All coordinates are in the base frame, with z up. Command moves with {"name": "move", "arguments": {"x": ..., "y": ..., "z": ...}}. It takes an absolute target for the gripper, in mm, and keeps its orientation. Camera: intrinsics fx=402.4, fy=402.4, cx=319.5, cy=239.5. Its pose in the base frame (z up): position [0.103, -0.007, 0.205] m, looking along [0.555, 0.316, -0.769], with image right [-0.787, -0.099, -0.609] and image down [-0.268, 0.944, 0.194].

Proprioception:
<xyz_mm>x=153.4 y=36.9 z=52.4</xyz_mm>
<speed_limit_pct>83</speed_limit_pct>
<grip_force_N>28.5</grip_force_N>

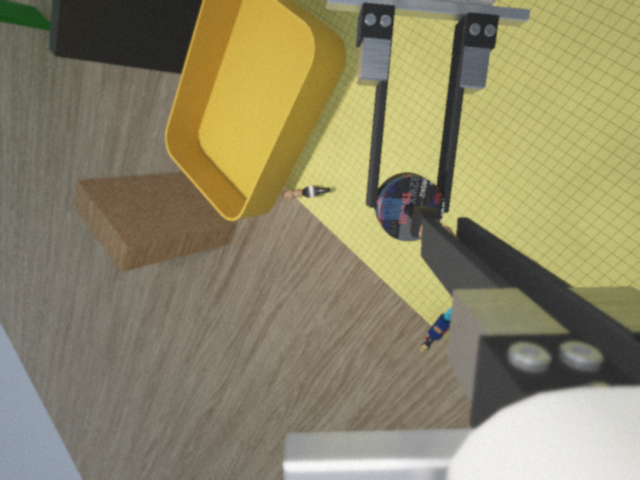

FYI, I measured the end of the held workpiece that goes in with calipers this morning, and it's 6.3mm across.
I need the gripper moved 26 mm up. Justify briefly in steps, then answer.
Now at x=153.4 y=36.9 z=52.4
Move by x=0.0 y=0.0 z=26.0
x: 153.4 + 0.0 = 153.4
y: 36.9 + 0.0 = 36.9
z: 52.4 + 26.0 = 78.4
Answer: {"name": "move", "arguments": {"x": 153.4, "y": 36.9, "z": 78.4}}

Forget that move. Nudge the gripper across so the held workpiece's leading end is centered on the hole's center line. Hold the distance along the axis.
{"name": "move", "arguments": {"x": 151.1, "y": 39.5, "z": 50.5}}

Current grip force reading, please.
28.5 N
